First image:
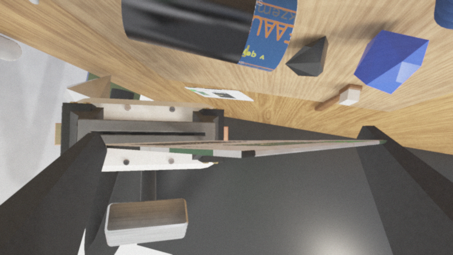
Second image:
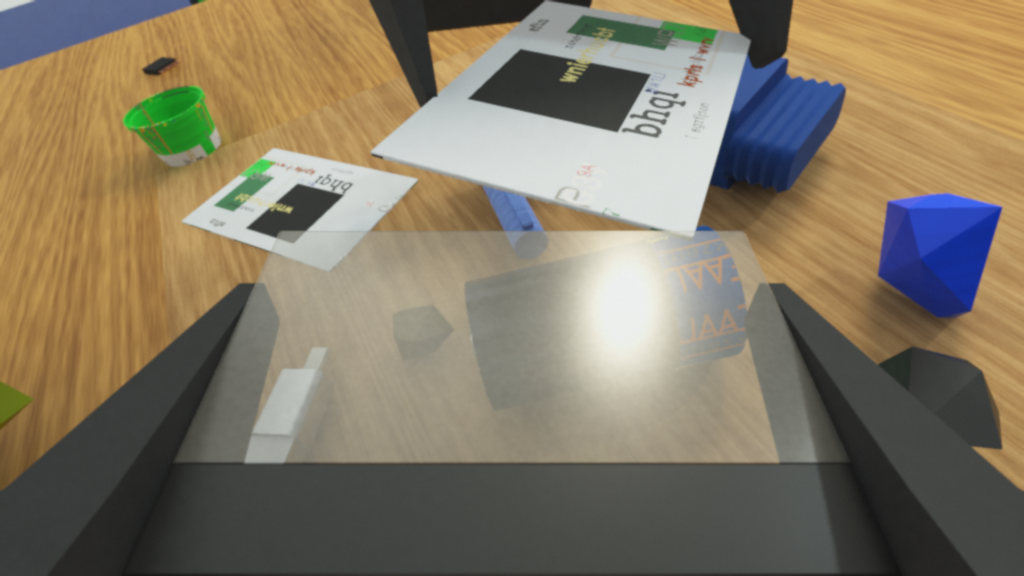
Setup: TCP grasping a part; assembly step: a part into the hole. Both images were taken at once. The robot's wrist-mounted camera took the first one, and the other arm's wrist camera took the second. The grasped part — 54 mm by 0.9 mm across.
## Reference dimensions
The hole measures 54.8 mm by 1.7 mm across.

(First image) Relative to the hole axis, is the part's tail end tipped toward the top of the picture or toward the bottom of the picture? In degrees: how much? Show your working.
Tip at x=154, y=143
50 mm back along its center line: x=224, y=144
If it were straight, that would be at x=160, y=148
The difference has a component of 2.9 px toward the top of the picture
At about 3.48 px/mm, that's 2.9 / 3.48 = 0.8 mm
Its tail end leans asin(0.8 / 50) = 1° that way, so its tip points toward the bottom of the picture
Answer: 1° up
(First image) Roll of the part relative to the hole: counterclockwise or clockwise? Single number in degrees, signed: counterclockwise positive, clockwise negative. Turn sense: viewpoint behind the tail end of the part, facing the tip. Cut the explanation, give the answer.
2
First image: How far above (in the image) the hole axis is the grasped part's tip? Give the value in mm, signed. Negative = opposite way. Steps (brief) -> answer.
Tip at x=154, y=143, hole at x=151, y=133
Gap along the axis ≈ 10.9 mm
Pushed straight in, it lands at x=153, y=142
Its miss has a component of 9.3 px toward the bottom of the picture
Scale that way ≈ 2.0 px/mm
Offset = 9.3 / 2.0 = 4.6 mm
Answer: -4.6
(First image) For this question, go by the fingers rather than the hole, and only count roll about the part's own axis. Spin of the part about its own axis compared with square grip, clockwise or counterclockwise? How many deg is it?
0°
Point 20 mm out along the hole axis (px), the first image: x=152, y=132
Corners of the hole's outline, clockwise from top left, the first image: x=92, y=130, x=204, y=132, x=204, y=135, x=92, y=134
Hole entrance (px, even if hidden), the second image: x=512, y=262
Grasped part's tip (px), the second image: x=518, y=193
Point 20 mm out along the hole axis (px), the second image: x=512, y=185
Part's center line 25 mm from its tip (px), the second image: x=569, y=123
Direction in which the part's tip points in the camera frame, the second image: [-0.38, 0.64, -0.67]
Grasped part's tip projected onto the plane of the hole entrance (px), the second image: x=519, y=238
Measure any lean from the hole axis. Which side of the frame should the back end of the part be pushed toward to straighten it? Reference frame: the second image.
Left
